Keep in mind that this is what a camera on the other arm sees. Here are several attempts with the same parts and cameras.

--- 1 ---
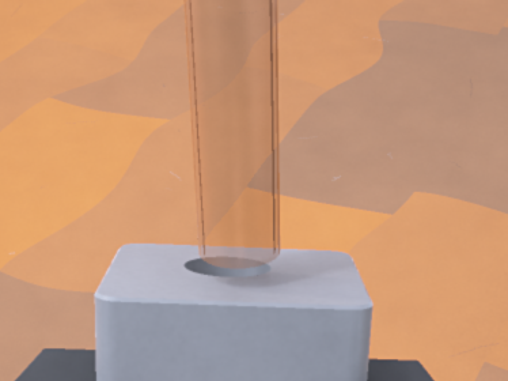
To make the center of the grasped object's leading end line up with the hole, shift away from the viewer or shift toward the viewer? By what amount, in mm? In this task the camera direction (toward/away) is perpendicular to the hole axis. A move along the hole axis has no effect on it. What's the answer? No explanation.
6.2 mm away

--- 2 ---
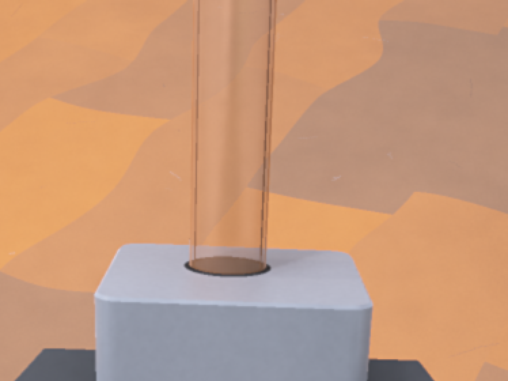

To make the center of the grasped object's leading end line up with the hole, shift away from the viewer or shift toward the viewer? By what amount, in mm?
0.0 mm
